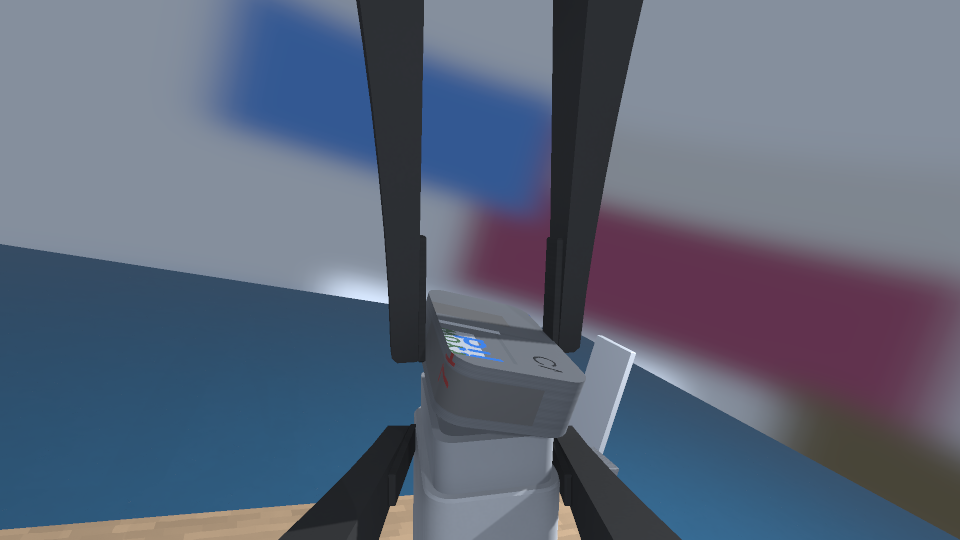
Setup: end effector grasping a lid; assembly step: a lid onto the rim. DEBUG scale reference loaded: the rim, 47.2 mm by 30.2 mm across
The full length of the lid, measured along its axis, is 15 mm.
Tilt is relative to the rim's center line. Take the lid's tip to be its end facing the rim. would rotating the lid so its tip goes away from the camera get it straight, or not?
no
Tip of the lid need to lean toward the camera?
Yes
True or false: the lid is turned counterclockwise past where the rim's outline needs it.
True
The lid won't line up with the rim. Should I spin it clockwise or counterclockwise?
Spin it 2° clockwise.
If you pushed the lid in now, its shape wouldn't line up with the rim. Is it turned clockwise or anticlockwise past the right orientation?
It's turned anticlockwise past it.
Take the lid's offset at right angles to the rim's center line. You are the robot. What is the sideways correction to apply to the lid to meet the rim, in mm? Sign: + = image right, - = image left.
-0.7 mm
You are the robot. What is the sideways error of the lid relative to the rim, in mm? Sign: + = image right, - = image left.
+0.7 mm
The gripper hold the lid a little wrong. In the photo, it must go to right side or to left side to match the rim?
Left side
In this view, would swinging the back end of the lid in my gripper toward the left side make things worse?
No
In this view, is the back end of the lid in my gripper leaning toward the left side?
No
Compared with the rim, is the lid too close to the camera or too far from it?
Too close
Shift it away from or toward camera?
Away
